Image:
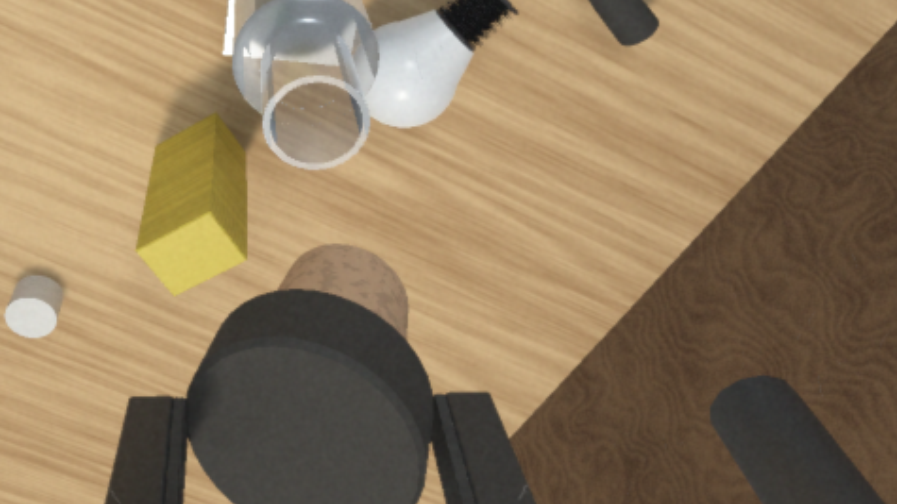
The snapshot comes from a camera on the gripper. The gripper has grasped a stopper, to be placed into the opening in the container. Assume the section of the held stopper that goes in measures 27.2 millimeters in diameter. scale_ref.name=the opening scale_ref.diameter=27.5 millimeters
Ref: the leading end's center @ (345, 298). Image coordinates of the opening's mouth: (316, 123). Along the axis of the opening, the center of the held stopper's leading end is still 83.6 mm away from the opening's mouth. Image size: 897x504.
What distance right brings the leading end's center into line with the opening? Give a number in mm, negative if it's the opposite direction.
0
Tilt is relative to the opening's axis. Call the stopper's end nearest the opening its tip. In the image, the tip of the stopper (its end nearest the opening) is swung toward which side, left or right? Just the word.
right
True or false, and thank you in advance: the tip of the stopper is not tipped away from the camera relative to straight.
False
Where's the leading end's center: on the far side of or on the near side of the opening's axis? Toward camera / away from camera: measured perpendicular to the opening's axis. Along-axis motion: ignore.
Near side
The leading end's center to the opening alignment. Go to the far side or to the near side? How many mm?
Far side, 8 mm
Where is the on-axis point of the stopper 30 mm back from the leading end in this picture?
(311, 406)
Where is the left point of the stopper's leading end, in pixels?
(286, 297)
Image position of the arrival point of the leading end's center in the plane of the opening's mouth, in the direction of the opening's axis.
(311, 100)
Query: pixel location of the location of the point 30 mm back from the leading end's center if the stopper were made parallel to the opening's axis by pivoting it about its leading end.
(367, 427)
